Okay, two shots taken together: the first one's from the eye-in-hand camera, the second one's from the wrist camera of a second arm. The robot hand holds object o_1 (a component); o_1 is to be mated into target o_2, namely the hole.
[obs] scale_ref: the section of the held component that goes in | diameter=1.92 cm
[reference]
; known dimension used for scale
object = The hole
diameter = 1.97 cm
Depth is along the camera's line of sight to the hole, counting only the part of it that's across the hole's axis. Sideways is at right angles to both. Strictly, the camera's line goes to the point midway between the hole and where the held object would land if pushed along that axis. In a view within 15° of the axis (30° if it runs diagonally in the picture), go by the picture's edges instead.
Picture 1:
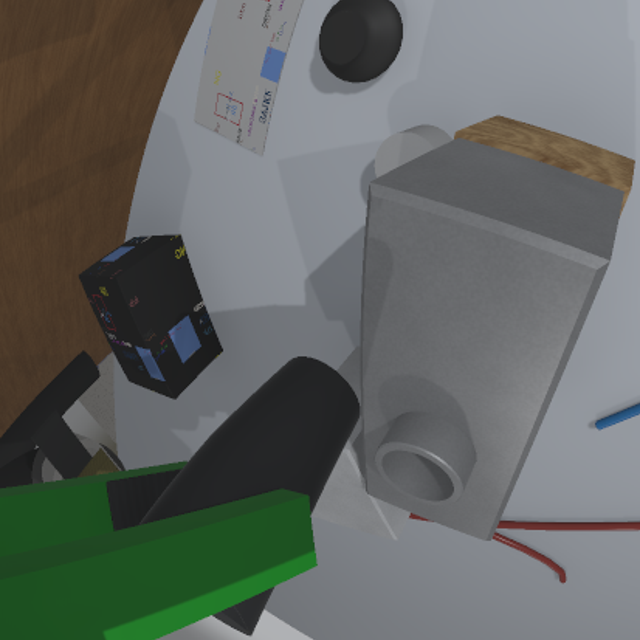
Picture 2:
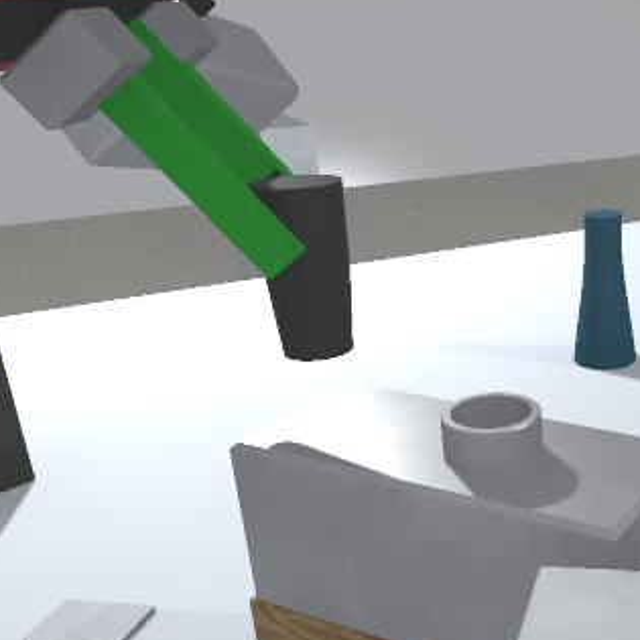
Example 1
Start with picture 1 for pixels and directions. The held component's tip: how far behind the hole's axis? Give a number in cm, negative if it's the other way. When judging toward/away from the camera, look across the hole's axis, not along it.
-3.15

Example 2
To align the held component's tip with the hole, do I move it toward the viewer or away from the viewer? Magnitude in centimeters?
away, 3.15 cm

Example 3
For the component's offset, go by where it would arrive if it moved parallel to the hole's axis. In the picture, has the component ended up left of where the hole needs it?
Yes
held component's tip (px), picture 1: (320, 394)
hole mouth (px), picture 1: (417, 477)
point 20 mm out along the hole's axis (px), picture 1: (384, 543)
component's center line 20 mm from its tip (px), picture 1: (256, 481)
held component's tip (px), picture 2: (318, 349)
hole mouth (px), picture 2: (491, 411)
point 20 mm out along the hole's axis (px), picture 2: (485, 333)
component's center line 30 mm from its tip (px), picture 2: (301, 225)
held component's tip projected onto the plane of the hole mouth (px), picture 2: (327, 408)
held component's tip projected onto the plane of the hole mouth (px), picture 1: (363, 342)

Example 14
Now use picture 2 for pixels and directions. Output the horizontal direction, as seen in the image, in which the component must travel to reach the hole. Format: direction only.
right

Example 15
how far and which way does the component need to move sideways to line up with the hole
38.7 mm right
